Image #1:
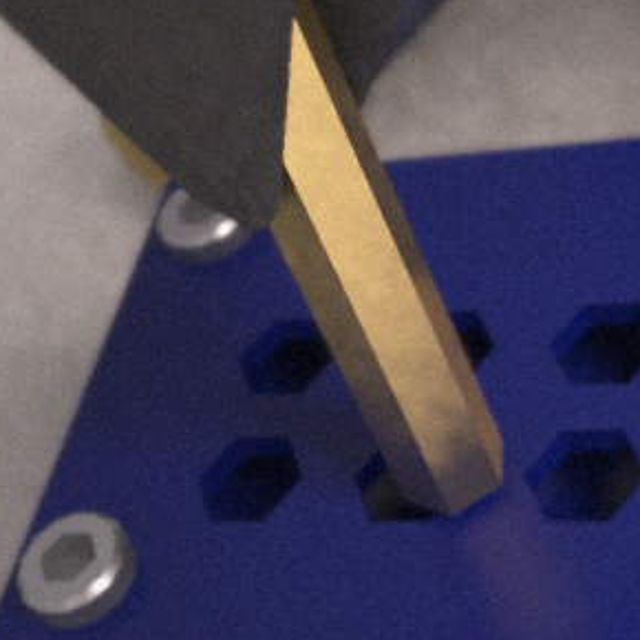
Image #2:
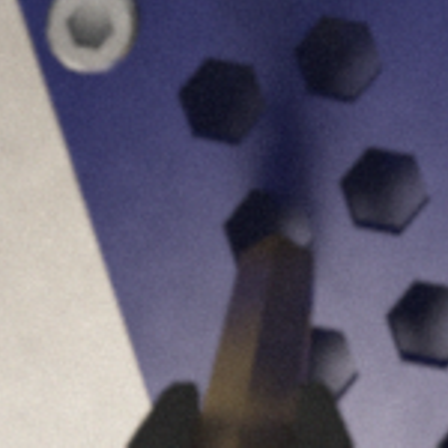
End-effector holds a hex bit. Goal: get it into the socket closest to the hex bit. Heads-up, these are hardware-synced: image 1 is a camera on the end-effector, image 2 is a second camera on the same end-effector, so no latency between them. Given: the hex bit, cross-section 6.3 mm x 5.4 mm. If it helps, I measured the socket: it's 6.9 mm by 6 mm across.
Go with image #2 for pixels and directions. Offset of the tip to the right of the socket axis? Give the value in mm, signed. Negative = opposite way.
1.6
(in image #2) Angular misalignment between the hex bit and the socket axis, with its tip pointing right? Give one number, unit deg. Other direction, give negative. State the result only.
-2
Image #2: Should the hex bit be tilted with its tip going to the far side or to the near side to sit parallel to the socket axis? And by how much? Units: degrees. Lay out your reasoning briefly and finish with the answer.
If it were straight, the hex bit would be seen about 24° from end-on
It's seen about 22° from end-on
Its tail end leans 24 - 22 = 2° to the near side, so its tip points to the far side
So: 2 deg to the near side
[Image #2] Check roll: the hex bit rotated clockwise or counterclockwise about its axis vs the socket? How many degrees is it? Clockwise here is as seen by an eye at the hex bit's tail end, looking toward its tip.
20 deg clockwise
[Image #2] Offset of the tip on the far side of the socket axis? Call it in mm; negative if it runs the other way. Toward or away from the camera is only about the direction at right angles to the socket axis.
2.4
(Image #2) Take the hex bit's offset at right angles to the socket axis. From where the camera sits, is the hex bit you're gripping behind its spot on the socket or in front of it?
Behind
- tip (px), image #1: (456, 474)
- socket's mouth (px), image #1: (410, 476)
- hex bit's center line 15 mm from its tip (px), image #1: (367, 284)
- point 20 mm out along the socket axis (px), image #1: (282, 235)
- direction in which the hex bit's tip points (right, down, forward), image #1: [0.35, 0.73, 0.59]
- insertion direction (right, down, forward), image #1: [0.35, 0.69, 0.63]
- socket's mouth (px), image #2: (267, 233)
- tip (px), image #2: (278, 273)
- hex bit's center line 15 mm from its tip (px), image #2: (260, 372)
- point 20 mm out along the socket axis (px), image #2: (223, 373)
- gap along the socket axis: 0.3 mm
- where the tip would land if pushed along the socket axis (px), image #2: (278, 272)
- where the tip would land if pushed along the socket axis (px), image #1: (457, 478)
